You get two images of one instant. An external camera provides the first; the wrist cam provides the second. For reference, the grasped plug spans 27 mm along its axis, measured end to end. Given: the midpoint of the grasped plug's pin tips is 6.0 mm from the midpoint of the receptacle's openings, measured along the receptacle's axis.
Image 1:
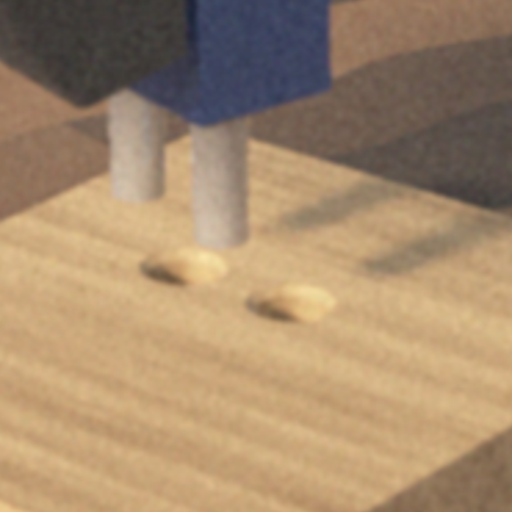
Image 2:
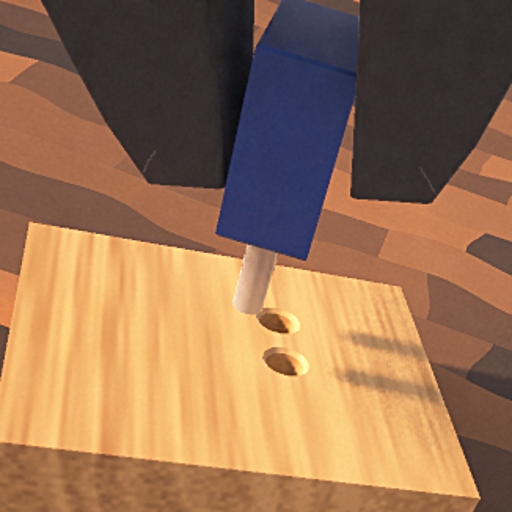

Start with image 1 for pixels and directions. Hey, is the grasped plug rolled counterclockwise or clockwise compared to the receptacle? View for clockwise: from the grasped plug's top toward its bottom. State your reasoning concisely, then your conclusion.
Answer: Across its bottom, its midline runs from [158, 220] to [201, 207]
Matched to the receptacle, that would run from [163, 222] to [196, 206]
So it's rolled about 15° clockwise
Final answer: Clockwise

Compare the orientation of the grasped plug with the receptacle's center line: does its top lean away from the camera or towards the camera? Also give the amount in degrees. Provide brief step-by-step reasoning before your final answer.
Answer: Bottom at [180, 214]
10 mm back along its center line: [175, 52]
If it were straight, that would be at [177, 51]
The difference has a component of 0.9 px towards the camera
At about 6.34 px/mm, that's 0.9 / 6.34 = 0.1 mm
Its top leans asin(0.1 / 10) = 1° that way, so its bottom points away from the camera
Final answer: Towards, 1°

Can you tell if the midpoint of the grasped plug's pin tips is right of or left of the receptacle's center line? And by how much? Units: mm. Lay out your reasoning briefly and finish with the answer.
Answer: Bottom at [180, 214], receptacle at [236, 285]
Gap along the axis ≈ 6.0 mm
Pushed straight in, it lands at [181, 310]
Its miss has a component of 54.9 px left
Scale that way ≈ 17.28 px/mm
Offset = 54.9 / 17.28 = 3.2 mm
Final answer: Left, 3.2 mm

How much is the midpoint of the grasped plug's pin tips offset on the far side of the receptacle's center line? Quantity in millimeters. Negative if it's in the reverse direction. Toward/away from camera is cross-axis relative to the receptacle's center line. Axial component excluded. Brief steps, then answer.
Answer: Image 1: bottom at [180, 214], receptacle at [236, 285]
Image 2: bottom at [253, 287], receptacle at [281, 340]
Let g be the gap along the axis, d the offset away from image 1's camera, and s the offset to the right in image 1
s ≈ -3.2 mm
In image 1 it looks 4.0 mm out along the axis: 0.91 g + 0.41 d = 4.0
In image 2 it looks -4.6 mm across the axis (right is positive): 0.57 d + 0.82 s = -4.6
Solving: g = 6.0 mm, d = -3.5 mm
Final answer: -3.5

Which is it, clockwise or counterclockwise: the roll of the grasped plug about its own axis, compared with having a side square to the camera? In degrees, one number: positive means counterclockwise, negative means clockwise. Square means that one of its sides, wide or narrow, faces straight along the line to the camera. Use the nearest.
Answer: 36

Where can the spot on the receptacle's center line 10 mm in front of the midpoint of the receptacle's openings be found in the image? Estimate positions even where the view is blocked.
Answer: [234, 125]

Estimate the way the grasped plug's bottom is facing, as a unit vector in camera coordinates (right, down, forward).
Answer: [0.05, 0.96, 0.26]

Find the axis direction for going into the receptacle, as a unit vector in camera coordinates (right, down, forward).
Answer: [0.04, 0.97, 0.25]

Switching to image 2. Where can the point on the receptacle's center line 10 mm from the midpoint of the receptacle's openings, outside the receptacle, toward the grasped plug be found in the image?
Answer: [305, 264]

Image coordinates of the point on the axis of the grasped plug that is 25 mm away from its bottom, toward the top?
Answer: [314, 52]

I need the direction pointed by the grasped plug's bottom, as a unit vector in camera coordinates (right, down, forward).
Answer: [-0.23, 0.72, 0.65]

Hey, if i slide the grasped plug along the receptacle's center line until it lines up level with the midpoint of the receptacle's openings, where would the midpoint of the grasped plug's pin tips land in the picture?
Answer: [241, 332]
